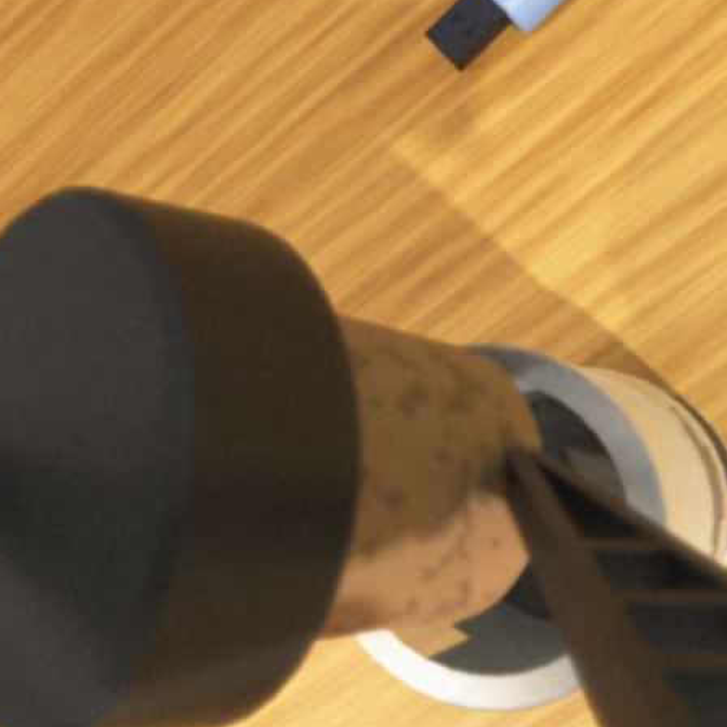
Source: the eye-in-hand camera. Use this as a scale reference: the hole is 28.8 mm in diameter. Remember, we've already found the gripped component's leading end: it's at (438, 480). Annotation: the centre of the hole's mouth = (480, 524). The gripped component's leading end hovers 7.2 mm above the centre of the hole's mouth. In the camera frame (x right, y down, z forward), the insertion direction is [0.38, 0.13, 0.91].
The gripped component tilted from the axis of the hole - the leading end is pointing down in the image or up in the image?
down
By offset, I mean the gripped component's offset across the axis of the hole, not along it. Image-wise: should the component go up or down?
Down
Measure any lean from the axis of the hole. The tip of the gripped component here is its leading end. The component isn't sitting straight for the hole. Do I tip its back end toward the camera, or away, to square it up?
Toward
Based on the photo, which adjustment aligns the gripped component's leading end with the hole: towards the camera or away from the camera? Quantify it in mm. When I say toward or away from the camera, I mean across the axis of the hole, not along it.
towards, 1 mm
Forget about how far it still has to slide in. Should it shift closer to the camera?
Yes
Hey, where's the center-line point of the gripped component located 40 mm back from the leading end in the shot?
(51, 457)
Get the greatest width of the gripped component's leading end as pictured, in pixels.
275 px
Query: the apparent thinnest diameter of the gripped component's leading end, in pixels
196 px
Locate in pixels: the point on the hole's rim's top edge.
(461, 378)
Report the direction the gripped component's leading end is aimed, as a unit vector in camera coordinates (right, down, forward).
[0.76, 0.15, 0.63]
